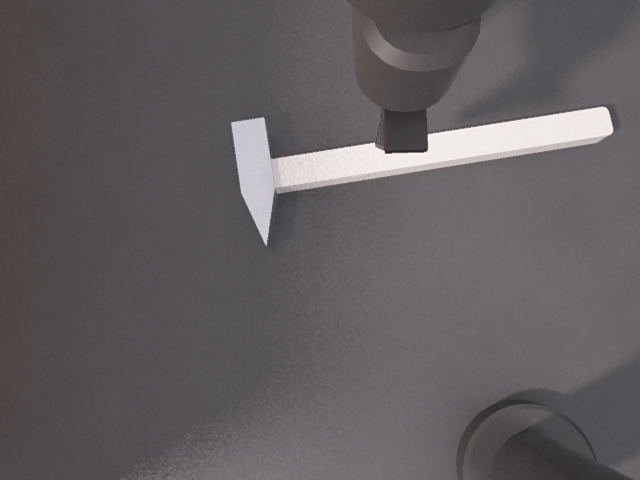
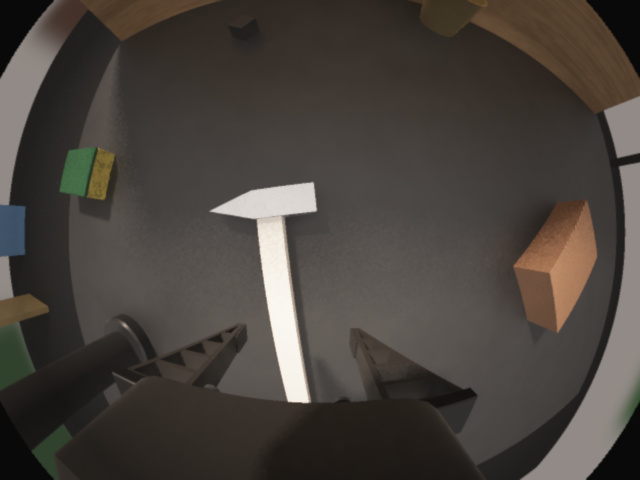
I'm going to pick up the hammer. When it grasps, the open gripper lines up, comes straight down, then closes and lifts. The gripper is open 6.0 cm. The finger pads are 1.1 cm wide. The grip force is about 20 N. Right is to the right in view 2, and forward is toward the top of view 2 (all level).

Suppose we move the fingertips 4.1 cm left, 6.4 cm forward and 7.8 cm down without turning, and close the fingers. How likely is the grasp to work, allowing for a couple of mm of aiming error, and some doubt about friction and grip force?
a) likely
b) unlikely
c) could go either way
a

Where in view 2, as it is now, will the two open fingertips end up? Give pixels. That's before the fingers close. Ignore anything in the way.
(227, 226) and (291, 227)

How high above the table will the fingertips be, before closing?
0.6 cm
